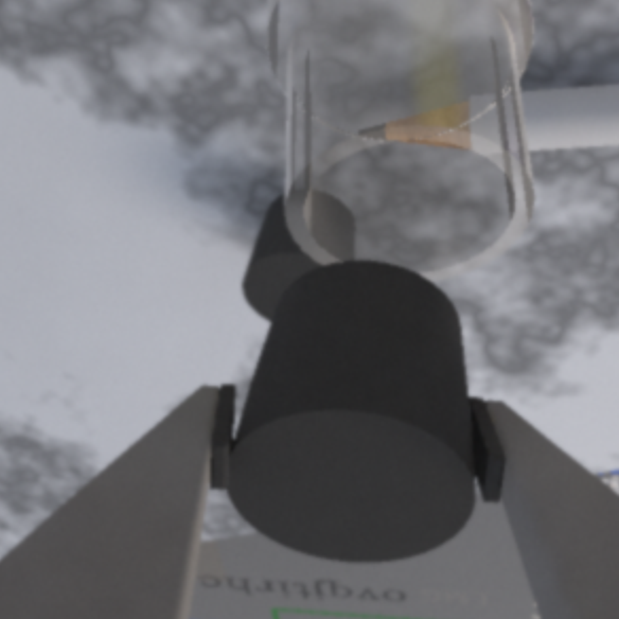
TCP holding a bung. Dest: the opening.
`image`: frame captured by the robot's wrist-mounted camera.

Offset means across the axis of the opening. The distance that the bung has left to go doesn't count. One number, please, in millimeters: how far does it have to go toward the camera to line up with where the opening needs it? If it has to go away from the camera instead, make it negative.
+8 mm
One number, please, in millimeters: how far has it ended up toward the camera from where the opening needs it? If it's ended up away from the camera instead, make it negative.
-8 mm
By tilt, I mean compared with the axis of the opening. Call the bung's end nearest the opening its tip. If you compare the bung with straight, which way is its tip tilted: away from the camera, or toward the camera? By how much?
Away from the camera, 13 degrees
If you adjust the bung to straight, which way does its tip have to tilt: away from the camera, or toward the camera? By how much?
Toward the camera, 13 degrees
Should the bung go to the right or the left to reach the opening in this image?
The right
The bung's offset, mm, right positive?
-7 mm
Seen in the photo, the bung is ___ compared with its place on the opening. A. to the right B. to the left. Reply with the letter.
B
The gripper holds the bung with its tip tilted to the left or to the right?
The tip is tilted to the right.
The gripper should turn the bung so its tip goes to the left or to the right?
So the tip goes to the left.
